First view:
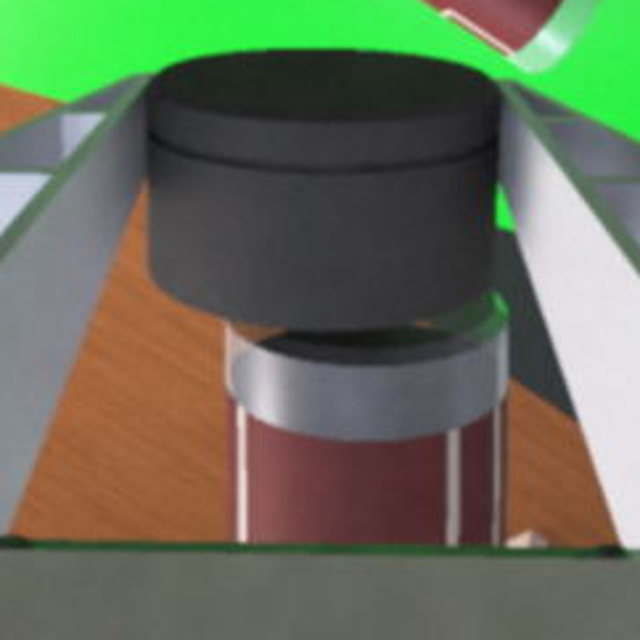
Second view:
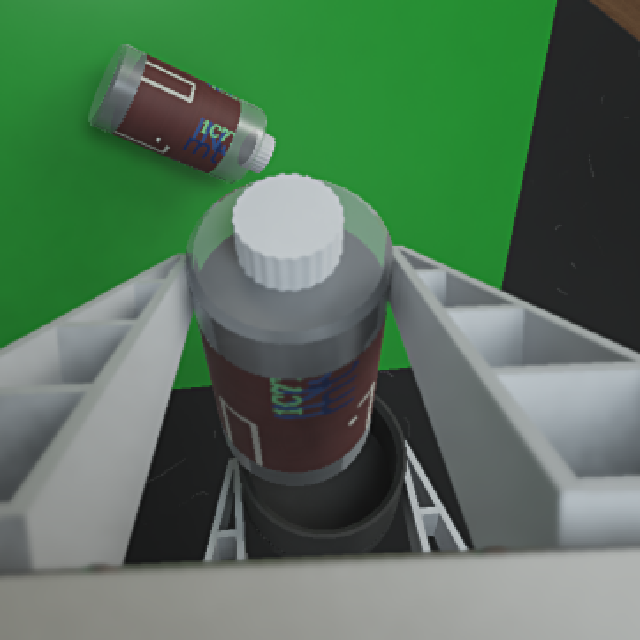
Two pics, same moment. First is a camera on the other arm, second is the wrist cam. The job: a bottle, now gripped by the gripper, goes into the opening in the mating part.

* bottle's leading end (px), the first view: (366, 297)
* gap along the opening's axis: 10.4 mm
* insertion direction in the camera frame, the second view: [0.00, 0.68, 0.73]
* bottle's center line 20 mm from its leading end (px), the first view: (366, 407)
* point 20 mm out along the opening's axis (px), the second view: (323, 422)
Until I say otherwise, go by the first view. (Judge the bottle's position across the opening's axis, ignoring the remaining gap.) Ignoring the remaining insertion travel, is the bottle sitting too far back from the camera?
Yes.
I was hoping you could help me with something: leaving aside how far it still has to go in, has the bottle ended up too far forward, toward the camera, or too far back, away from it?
back
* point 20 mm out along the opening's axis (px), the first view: (319, 372)
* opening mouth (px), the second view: (322, 450)
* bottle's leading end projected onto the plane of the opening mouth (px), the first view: (367, 239)
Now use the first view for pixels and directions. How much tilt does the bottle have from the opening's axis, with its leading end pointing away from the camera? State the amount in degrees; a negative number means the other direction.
+2.5
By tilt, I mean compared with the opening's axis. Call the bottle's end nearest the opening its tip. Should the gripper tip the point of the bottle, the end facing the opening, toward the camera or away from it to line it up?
Toward the camera
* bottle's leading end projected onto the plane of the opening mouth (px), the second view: (296, 427)
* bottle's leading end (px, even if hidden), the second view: (296, 413)
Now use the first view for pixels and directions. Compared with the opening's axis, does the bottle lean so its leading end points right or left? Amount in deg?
left, 1.2°
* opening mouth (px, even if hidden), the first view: (321, 257)
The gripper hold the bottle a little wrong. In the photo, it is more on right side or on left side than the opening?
Right side
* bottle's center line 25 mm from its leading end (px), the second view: (294, 379)
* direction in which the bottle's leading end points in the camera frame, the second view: [0.01, 0.64, 0.77]
